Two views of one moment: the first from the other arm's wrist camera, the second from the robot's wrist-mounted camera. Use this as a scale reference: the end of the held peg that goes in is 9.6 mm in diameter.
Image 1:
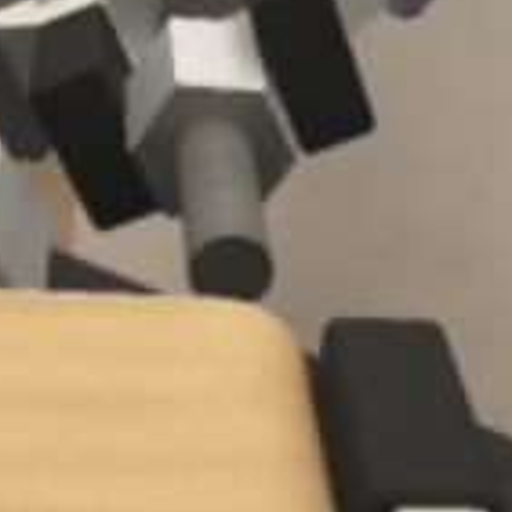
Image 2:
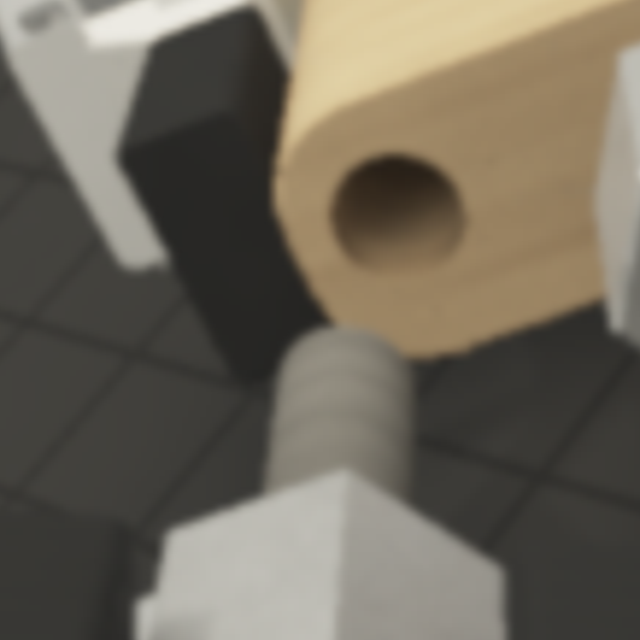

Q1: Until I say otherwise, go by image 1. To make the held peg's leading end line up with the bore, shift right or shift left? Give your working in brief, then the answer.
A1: Tip at [230, 273], bore at [209, 388]
Gap along the axis ≈ 23.8 mm
Pushed straight in, it lands at [248, 399]
Its miss has a component of 37.3 px right
Scale that way ≈ 10.53 px/mm
Offset = 37.3 / 10.53 = 3.5 mm
=> Left
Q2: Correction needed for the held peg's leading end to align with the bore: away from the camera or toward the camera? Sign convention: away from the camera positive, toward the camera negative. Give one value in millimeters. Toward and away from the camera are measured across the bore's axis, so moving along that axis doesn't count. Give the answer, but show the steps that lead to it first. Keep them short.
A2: Image 1: tip at [230, 273], bore at [209, 388]
Image 2: tip at [347, 388], bore at [398, 217]
Let g be the gap along the axis, d the offset away from image 1's camera, and s the offset to the right in image 1
s ≈ 3.5 mm
In image 1 it looks 12.4 mm out along the axis: 0.58 g - 0.82 d + 0.02 s = 12.4
In image 2 it looks 12.0 mm out along the axis: 0.4 g + 0.88 d + 0.24 s = 12.0
Solving: g = 23.9 mm, d = 1.8 mm
=> -1.8
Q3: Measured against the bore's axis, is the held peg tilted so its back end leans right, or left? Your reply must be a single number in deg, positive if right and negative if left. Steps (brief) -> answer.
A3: Tip at [230, 273]
50 mm back along its center line: [205, 92]
If it were straight, that would be at [205, 92]
The difference has a component of 0.0 px right
At about 7.19 px/mm, that's 0.0 / 7.19 = 0.0 mm
Its back end leans asin(0.0 / 50) = 0° that way
=> 0
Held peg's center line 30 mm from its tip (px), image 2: [328, 626]
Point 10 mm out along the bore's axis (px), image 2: [395, 272]
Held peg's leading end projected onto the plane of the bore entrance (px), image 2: [359, 245]
